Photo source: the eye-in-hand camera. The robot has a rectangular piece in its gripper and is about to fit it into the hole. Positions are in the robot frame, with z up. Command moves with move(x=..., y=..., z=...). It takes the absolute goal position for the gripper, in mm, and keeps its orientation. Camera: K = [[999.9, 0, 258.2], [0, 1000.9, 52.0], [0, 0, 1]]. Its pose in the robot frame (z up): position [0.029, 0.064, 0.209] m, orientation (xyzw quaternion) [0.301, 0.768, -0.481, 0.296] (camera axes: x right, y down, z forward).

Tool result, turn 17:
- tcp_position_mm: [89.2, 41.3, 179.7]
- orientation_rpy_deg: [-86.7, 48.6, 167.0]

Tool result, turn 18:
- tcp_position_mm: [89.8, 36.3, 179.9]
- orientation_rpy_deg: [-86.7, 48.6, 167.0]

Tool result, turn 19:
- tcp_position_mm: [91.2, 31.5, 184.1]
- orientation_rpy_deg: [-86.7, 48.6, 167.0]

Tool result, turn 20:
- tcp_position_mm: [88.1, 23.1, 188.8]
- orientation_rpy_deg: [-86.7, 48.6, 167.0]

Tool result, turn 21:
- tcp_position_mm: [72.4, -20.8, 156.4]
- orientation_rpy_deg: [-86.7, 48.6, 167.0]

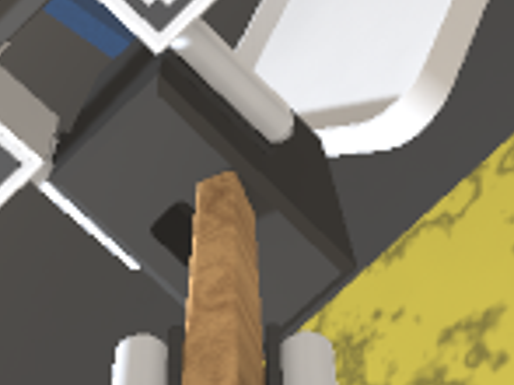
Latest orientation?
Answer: [-86.7, 48.6, 167.0]
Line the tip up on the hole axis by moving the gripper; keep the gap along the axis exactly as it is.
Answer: move(x=80.2, y=-21.0, z=157.3)
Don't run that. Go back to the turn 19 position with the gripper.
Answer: move(x=91.2, y=31.5, z=184.1)
